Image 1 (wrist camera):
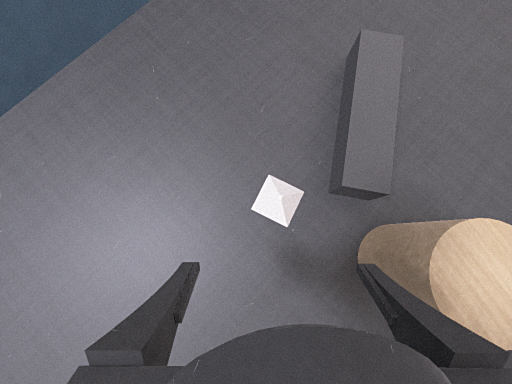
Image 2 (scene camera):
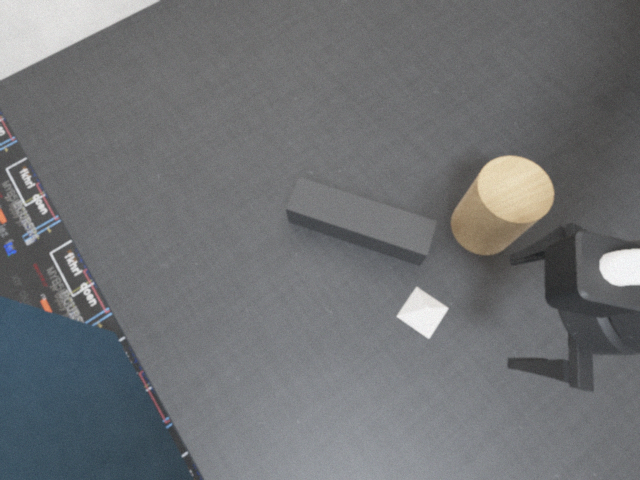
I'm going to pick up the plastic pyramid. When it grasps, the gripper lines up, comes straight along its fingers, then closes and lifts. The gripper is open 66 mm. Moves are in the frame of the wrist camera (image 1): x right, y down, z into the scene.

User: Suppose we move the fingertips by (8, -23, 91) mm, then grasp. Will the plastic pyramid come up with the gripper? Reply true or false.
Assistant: false

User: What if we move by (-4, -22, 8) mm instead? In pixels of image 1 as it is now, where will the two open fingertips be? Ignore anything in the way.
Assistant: (196, 212) and (340, 214)

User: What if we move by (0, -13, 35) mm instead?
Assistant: (214, 223) and (329, 224)
